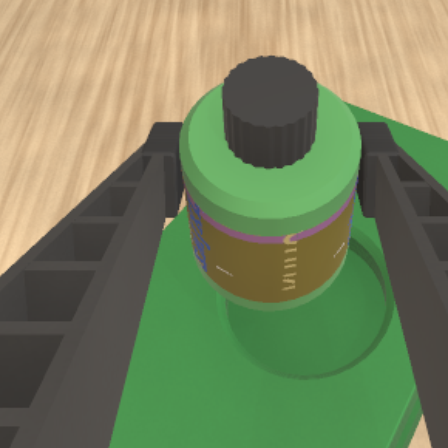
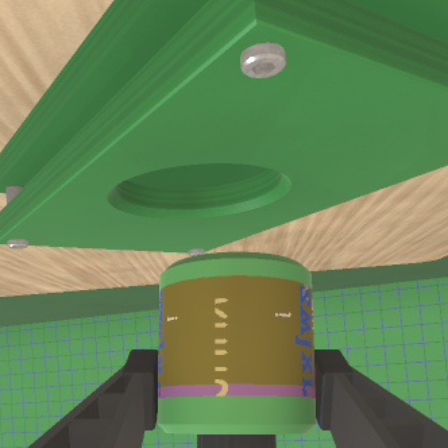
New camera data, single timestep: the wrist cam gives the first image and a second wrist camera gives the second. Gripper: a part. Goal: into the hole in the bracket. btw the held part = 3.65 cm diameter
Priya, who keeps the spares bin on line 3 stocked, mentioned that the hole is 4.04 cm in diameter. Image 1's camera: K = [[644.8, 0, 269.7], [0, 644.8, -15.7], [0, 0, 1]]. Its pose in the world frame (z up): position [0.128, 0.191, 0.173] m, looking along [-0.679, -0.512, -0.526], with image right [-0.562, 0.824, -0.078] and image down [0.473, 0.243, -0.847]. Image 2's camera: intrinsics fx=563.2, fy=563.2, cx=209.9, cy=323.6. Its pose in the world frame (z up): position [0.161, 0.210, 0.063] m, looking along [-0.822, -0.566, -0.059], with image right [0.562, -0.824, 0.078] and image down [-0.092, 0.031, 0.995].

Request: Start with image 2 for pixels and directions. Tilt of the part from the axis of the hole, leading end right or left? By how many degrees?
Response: 4° right
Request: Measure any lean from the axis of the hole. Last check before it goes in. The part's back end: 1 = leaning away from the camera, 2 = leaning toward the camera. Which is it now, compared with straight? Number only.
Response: 2
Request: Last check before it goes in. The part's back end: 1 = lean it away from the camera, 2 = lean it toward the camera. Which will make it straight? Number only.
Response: 1
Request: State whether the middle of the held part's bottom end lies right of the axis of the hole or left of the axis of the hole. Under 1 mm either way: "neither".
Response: right
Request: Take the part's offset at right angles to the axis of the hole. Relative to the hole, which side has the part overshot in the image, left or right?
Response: Right
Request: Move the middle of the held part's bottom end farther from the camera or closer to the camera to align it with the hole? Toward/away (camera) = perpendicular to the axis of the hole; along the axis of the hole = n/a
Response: closer
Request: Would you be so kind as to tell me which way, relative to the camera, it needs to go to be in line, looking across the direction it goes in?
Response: Toward the camera
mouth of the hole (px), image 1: [304, 286]
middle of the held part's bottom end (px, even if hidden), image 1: [270, 236]
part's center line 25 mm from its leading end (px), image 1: [270, 172]
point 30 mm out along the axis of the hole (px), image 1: [298, 206]
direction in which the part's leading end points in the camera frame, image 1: [0.00, 0.79, 0.61]
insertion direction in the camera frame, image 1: [0.08, 0.85, 0.53]
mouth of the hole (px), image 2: [199, 195]
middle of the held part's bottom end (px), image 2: [235, 271]
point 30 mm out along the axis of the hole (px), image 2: [209, 318]
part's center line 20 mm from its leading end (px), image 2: [235, 353]
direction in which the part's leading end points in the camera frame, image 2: [0.00, -0.99, 0.16]
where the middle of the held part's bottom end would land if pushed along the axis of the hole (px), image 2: [229, 194]
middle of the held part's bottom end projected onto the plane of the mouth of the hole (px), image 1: [276, 285]
